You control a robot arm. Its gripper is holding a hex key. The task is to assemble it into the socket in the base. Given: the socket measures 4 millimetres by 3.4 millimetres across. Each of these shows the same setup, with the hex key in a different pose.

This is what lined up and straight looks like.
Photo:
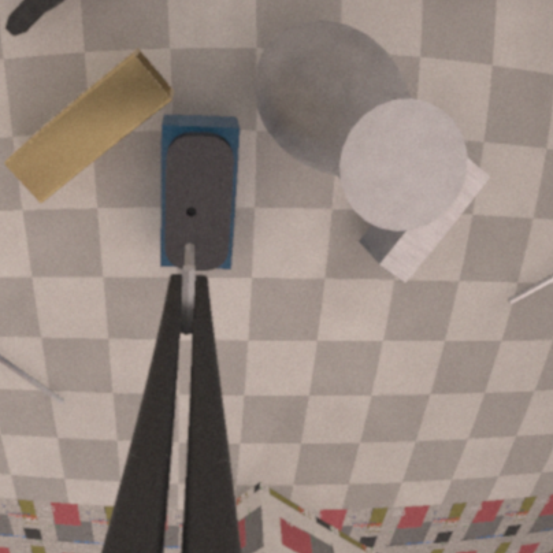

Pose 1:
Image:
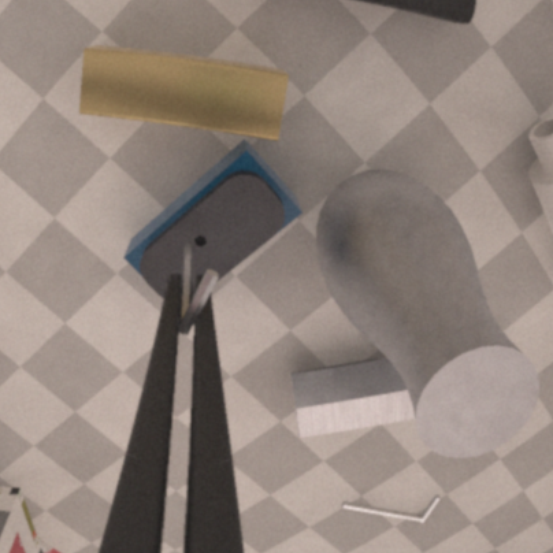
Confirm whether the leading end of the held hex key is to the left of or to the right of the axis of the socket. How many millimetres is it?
3 mm left
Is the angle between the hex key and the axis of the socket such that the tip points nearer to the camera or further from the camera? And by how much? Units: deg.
3° nearer
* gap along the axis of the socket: 6 mm

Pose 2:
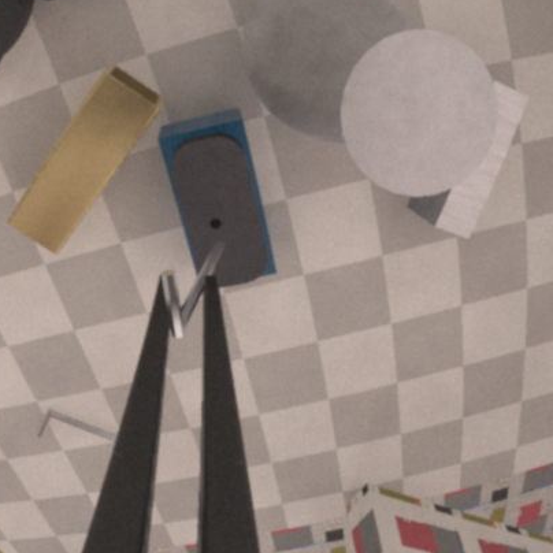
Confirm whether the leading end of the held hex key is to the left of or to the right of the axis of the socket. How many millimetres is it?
1 mm right
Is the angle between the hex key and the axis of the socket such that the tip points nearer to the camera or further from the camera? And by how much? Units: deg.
2° nearer
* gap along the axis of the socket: 9 mm

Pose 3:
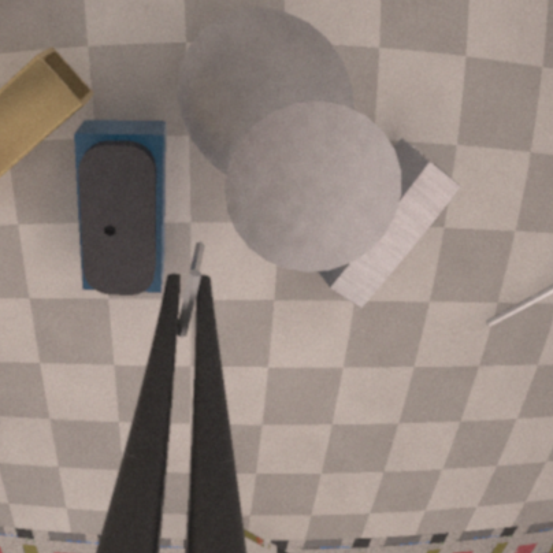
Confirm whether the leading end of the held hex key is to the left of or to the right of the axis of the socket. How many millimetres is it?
27 mm right
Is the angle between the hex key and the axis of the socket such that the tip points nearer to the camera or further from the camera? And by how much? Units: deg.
2° nearer
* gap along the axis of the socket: 3 mm

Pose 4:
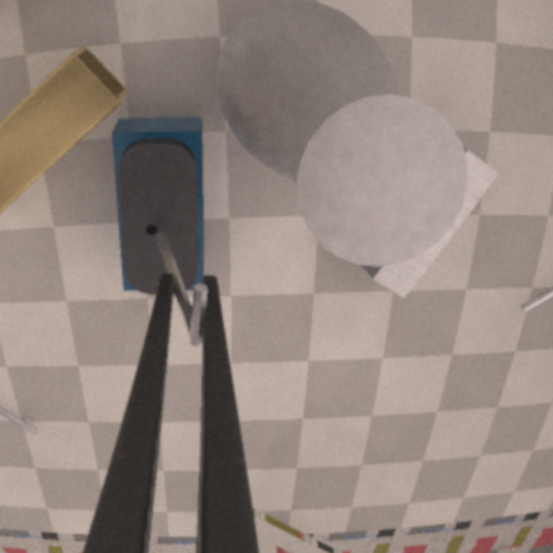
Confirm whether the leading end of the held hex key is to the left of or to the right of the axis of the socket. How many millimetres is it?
3 mm right
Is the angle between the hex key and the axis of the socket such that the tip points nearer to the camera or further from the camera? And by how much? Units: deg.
7° nearer
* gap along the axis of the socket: 3 mm

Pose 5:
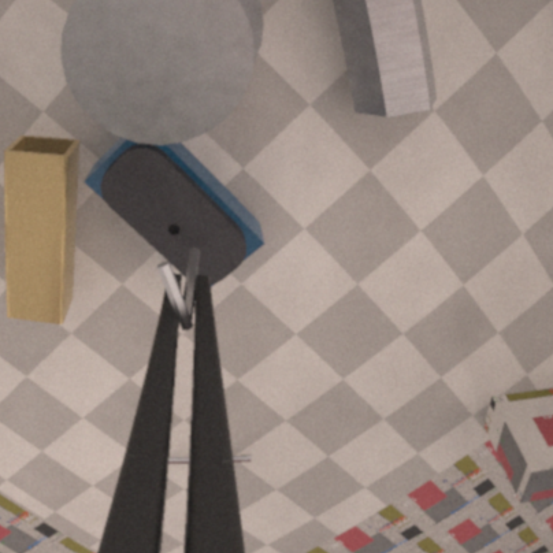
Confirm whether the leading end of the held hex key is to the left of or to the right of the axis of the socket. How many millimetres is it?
7 mm right
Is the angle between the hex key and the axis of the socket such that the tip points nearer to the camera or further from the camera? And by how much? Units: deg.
3° further
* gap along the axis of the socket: 3 mm

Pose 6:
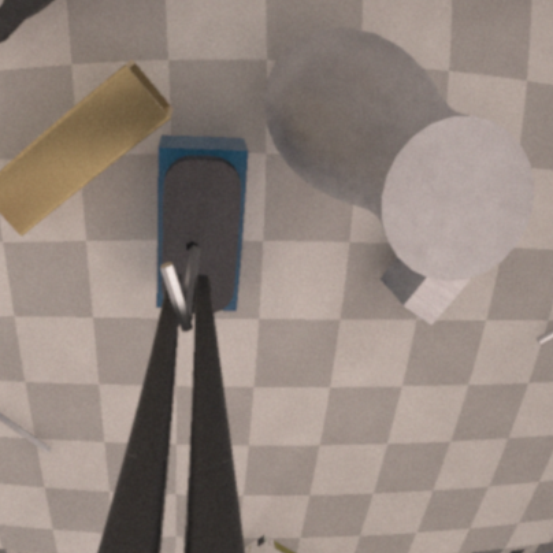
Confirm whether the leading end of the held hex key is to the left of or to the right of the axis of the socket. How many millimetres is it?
1 mm right
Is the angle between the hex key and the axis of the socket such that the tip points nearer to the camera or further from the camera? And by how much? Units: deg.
0°
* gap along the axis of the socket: 0 mm

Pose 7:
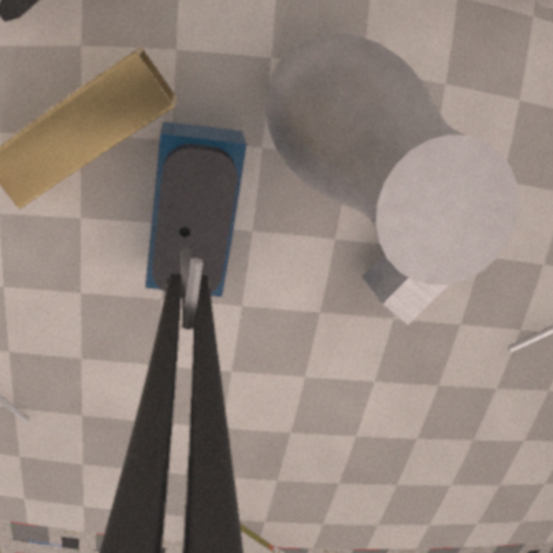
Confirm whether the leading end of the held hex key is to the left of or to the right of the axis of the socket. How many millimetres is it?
1 mm right
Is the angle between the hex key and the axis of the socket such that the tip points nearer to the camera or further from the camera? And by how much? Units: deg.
3° further
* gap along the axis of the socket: 8 mm
